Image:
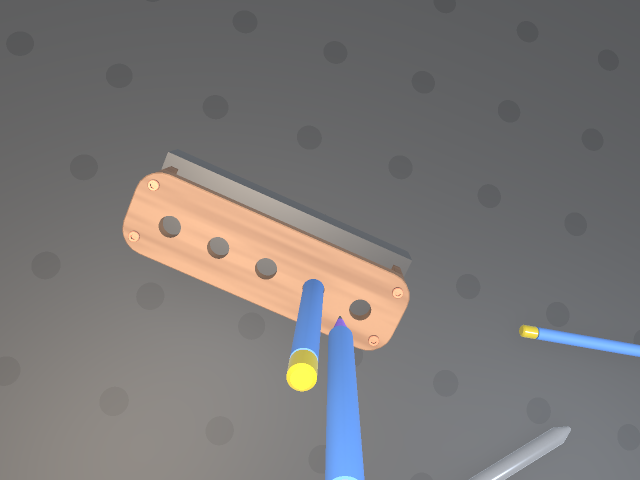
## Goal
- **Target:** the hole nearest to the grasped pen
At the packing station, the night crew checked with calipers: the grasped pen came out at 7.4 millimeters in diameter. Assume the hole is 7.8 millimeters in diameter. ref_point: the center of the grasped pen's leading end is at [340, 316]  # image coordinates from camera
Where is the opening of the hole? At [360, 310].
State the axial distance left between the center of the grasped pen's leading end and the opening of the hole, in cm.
1.53
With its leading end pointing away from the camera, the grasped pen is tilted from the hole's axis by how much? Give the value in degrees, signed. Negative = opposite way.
-0.1
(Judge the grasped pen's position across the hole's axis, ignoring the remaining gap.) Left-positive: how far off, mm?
7.0 mm
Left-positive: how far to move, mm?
-7.0 mm
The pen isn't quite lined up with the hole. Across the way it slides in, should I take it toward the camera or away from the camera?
away
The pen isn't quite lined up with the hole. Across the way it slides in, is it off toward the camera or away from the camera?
toward
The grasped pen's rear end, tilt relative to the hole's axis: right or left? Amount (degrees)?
0.4° right
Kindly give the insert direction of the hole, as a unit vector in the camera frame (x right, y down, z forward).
[0.04, -0.22, 0.97]
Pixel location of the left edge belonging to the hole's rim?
[349, 310]
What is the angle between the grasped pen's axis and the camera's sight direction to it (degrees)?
20.8
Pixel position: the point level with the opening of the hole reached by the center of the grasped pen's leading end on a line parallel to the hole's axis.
[339, 301]
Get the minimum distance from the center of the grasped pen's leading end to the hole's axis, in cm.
0.78
